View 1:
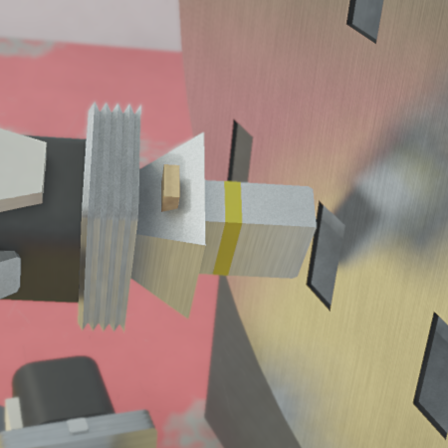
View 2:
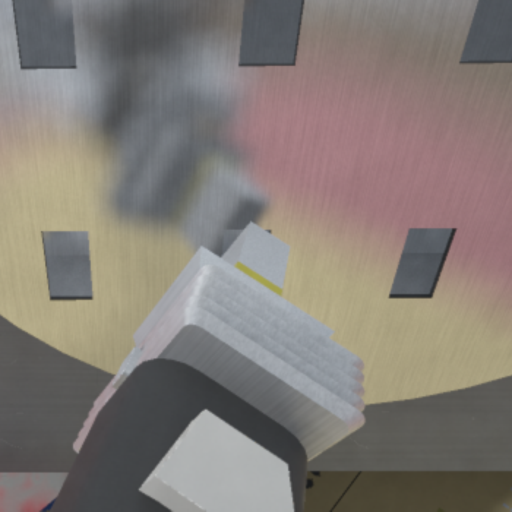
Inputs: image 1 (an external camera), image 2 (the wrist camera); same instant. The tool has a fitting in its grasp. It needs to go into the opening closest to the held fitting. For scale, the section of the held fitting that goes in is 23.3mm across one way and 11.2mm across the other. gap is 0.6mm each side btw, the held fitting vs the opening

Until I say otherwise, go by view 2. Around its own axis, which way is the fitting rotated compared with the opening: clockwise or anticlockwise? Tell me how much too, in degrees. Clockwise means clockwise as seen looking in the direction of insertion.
Clockwise, 26°

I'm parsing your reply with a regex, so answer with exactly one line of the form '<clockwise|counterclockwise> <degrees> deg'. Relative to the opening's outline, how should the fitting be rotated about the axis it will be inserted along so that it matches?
counterclockwise 26 deg

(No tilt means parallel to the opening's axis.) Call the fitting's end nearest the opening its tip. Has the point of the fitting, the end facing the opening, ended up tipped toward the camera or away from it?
Away from it

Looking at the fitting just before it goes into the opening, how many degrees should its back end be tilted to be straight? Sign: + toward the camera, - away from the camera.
-7°

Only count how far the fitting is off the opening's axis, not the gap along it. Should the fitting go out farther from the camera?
Yes

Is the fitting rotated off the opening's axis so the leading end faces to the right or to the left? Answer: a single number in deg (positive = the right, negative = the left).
19

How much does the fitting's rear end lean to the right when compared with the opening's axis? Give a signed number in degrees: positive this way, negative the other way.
-19

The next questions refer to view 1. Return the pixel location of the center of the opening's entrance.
(324, 256)

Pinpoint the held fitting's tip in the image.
(305, 234)

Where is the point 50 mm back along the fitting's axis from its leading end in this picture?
(93, 222)

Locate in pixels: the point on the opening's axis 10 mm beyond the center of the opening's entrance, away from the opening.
(288, 262)

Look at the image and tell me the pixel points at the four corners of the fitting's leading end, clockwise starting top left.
(312, 189), (316, 227), (297, 276), (294, 239)

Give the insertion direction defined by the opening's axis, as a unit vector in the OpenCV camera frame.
[0.90, -0.14, 0.40]

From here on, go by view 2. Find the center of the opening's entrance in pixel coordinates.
(243, 266)

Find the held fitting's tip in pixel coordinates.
(245, 260)

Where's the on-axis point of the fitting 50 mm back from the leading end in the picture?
(195, 429)

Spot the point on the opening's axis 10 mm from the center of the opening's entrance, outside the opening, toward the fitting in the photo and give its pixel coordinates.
(250, 291)

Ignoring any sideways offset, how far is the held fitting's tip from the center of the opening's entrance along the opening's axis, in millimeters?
5.8 mm

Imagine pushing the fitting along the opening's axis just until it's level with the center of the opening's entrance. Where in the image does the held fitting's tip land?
(241, 246)

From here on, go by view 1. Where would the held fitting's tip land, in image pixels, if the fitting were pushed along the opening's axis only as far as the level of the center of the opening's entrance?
(326, 230)

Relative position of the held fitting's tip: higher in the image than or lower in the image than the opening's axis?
Higher

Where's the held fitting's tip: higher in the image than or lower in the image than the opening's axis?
Higher
